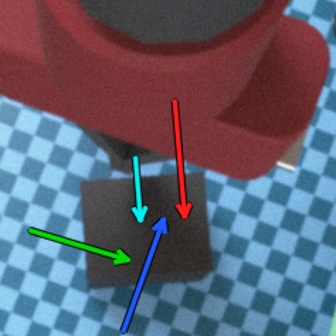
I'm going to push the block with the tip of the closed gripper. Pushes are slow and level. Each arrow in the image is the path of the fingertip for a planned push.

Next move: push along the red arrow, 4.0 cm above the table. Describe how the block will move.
It slides, and turns clockwise by about 35° (seen from above).
